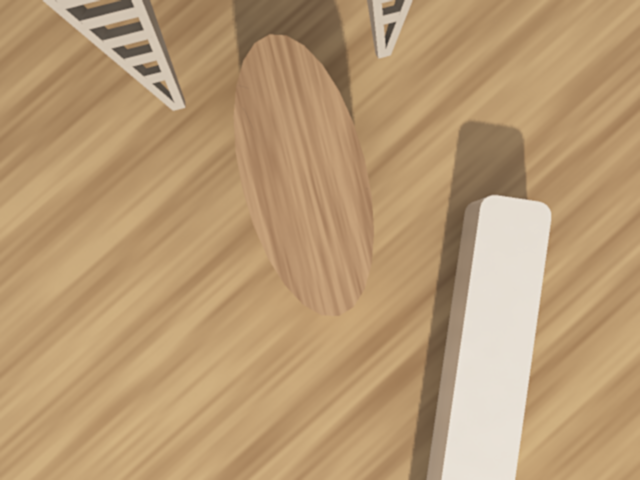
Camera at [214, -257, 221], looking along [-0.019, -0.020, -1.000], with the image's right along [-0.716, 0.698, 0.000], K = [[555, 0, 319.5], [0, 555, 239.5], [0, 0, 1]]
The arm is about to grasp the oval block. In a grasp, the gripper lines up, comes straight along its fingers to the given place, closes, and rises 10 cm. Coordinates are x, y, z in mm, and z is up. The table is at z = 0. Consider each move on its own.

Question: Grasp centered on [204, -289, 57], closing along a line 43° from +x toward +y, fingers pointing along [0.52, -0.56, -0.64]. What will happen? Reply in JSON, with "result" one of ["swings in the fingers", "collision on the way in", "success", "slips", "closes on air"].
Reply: {"result": "closes on air"}

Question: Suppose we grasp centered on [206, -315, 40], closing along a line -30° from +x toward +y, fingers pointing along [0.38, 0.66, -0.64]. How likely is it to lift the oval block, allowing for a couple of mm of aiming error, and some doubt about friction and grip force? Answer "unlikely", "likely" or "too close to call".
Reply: unlikely

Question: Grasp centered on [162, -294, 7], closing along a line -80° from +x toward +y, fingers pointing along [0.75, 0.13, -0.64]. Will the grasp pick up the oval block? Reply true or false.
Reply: false

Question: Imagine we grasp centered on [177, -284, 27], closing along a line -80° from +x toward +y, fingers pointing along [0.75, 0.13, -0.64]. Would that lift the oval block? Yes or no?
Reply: No

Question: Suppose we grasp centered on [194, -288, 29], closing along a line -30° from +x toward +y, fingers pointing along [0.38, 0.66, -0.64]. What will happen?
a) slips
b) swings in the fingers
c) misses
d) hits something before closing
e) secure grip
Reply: e

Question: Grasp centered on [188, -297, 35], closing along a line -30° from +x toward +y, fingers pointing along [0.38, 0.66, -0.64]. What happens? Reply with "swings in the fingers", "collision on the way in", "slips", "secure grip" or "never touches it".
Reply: secure grip

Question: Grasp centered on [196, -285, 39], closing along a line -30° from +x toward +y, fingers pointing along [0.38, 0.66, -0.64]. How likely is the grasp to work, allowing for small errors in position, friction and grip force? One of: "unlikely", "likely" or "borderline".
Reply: borderline
